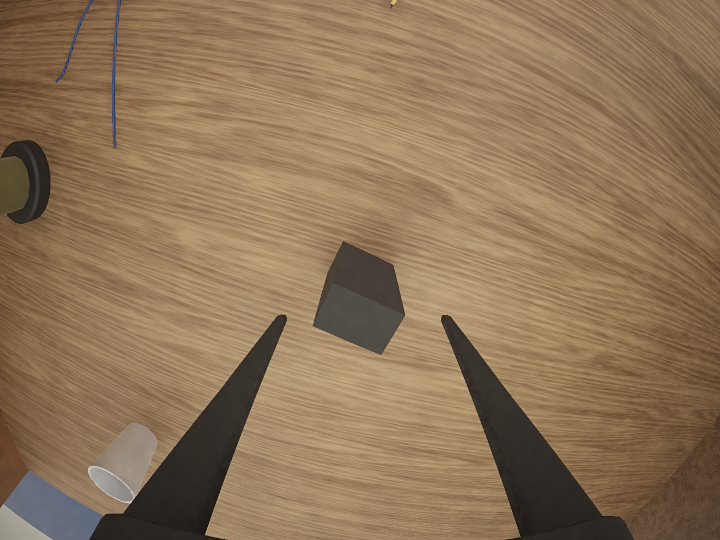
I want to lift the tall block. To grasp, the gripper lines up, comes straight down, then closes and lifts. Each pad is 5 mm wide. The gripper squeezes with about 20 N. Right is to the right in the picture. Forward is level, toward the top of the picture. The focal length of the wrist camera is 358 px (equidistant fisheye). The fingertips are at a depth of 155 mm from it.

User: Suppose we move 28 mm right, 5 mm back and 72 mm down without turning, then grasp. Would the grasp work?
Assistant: No.

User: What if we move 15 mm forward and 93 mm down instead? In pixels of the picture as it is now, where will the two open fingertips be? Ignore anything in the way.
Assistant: (313, 234) and (415, 234)

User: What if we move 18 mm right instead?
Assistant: (326, 318) and (478, 317)
